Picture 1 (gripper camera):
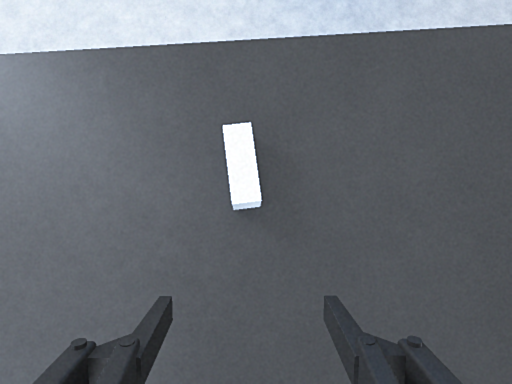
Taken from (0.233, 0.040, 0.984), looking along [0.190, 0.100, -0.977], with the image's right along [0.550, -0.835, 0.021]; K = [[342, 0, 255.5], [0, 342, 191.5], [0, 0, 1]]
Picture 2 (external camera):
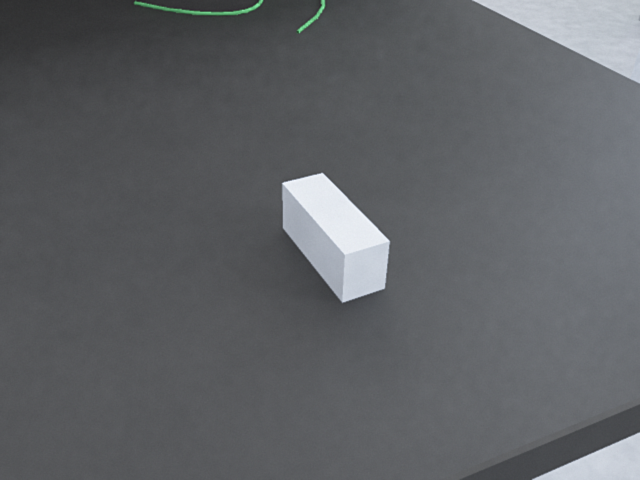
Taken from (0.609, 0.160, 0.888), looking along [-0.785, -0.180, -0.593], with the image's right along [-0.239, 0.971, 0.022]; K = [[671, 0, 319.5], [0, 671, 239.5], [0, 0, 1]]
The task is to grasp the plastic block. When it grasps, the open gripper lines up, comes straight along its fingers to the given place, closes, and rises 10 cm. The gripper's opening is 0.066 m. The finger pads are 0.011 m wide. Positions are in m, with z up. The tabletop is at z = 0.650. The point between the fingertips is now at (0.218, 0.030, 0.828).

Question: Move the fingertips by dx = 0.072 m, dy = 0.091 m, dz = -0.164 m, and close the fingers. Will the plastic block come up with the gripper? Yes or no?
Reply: No

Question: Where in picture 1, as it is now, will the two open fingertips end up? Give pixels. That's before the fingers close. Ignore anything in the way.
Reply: (177, 168) and (245, 169)

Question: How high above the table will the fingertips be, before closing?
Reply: 0.013 m
